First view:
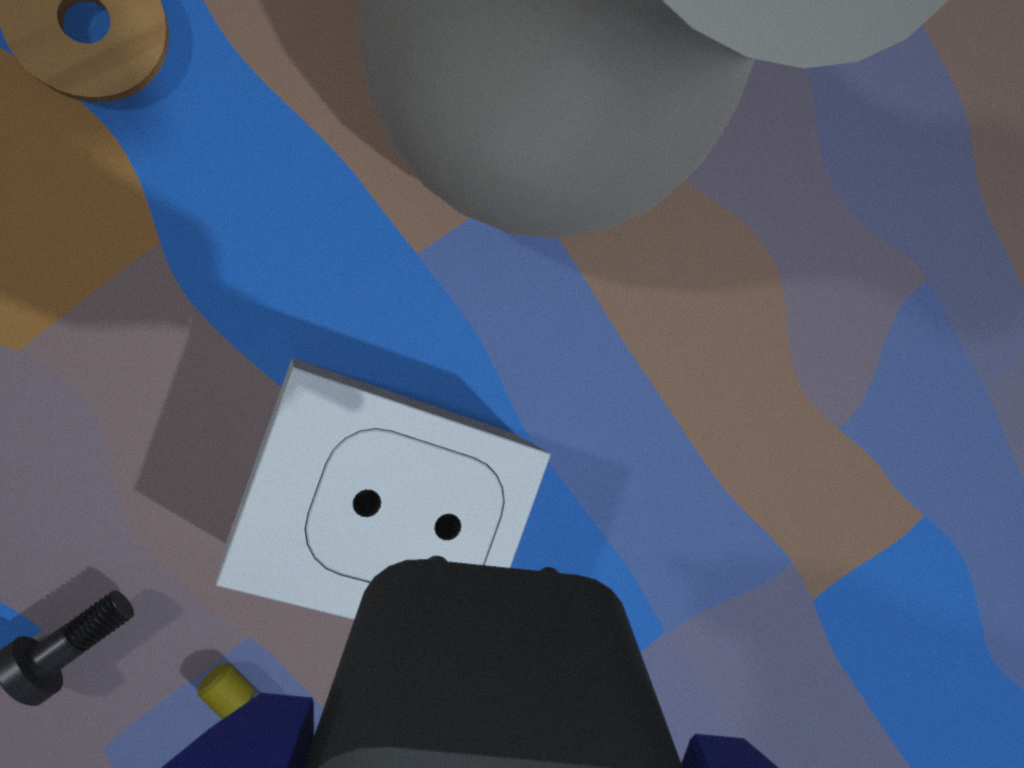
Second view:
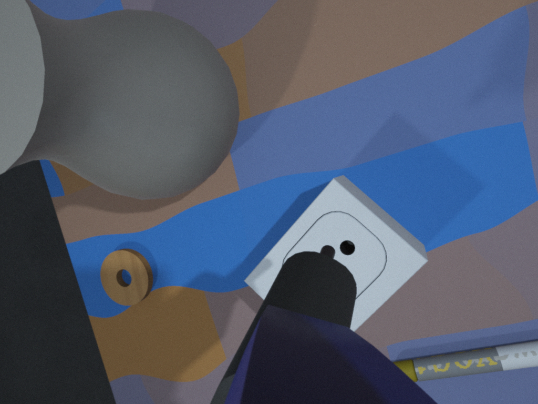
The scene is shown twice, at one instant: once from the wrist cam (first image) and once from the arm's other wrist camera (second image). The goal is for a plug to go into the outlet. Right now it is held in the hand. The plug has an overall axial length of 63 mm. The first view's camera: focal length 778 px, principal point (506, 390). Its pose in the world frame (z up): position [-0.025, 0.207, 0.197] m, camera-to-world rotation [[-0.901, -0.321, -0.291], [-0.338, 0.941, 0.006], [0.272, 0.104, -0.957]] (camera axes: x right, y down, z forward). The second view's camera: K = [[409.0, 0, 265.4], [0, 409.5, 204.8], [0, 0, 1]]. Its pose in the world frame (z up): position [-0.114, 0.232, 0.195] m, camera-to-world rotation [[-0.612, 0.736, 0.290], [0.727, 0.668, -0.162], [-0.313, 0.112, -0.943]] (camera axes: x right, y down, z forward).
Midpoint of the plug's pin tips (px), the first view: (492, 572)
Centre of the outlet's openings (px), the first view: (408, 515)
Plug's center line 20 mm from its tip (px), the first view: (493, 630)
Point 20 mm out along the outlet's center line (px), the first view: (423, 541)
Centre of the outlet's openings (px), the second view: (331, 264)
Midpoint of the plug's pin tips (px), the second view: (315, 274)
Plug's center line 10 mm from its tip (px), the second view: (309, 292)
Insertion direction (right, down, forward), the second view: [0.31, -0.11, 0.94]
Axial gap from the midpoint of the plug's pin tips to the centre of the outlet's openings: 43 mm
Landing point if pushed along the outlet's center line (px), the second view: (336, 245)
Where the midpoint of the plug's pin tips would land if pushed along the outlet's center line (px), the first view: (443, 508)
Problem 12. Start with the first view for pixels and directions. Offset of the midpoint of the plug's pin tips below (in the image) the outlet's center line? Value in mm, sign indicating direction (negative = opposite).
-1
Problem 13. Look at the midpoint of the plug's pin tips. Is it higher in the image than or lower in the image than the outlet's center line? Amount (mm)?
1 mm higher
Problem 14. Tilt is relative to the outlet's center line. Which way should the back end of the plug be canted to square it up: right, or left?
It should be canted right.
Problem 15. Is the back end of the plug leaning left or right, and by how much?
Left, 14°
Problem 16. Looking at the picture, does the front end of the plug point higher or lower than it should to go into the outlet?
higher
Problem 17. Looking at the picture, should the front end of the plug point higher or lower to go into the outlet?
lower
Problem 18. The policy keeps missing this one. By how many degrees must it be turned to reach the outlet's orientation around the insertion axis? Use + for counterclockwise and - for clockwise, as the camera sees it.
-14°
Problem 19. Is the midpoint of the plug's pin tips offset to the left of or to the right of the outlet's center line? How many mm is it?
8 mm right
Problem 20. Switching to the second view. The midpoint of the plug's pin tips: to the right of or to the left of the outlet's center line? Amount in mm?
2 mm right
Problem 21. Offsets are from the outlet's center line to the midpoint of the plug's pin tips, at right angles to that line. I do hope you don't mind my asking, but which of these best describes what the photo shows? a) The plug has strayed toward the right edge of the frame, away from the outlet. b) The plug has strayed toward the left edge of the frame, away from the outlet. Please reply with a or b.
a
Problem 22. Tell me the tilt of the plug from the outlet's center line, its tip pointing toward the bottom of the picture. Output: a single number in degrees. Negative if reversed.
-15
